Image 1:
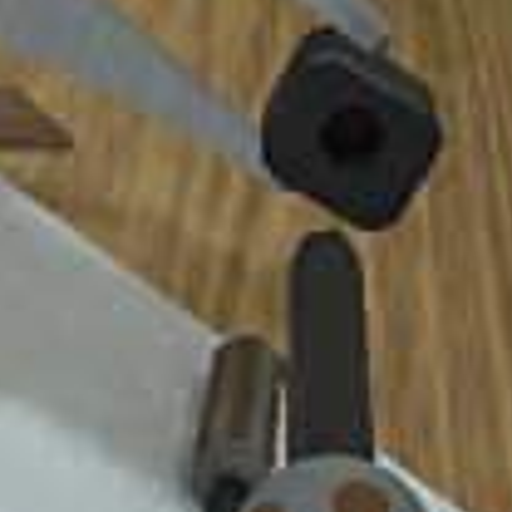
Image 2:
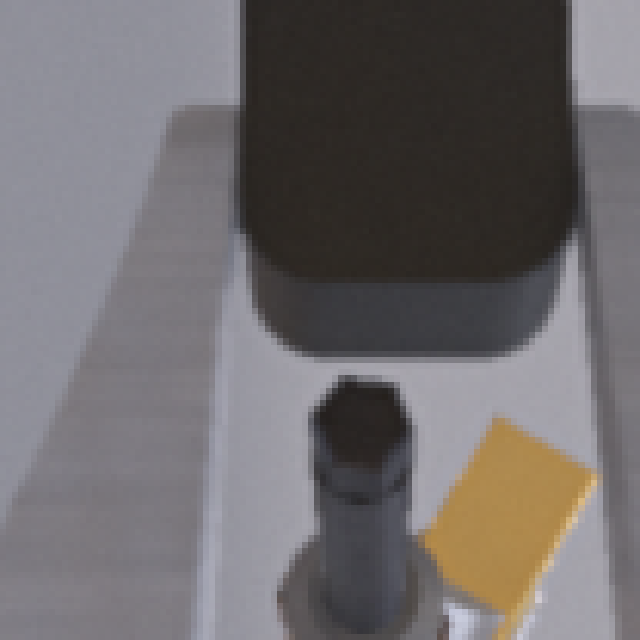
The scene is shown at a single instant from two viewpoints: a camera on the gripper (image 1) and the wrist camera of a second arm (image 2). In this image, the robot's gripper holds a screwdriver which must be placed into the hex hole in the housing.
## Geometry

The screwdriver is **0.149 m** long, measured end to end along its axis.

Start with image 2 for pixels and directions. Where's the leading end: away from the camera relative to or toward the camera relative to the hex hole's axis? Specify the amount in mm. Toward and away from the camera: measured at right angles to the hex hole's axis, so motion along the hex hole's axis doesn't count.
Toward, 2.9 mm
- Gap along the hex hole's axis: 45.3 mm
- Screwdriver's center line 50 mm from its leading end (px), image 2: [363, 548]
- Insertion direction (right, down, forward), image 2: [0.00, -0.37, -0.93]
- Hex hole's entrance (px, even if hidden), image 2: [421, 198]
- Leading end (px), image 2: [361, 421]
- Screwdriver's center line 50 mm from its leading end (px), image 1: [329, 427]
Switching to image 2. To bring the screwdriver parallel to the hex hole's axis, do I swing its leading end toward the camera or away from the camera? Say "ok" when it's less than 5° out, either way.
ok
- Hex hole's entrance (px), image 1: [352, 137]
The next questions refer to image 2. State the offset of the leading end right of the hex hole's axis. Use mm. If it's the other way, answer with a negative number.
-4.1
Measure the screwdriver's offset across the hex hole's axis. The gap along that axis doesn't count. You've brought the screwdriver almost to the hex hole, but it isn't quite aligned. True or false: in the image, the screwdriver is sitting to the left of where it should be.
True
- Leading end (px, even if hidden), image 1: [325, 261]
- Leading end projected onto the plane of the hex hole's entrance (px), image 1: [322, 152]
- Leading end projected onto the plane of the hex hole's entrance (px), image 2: [359, 236]
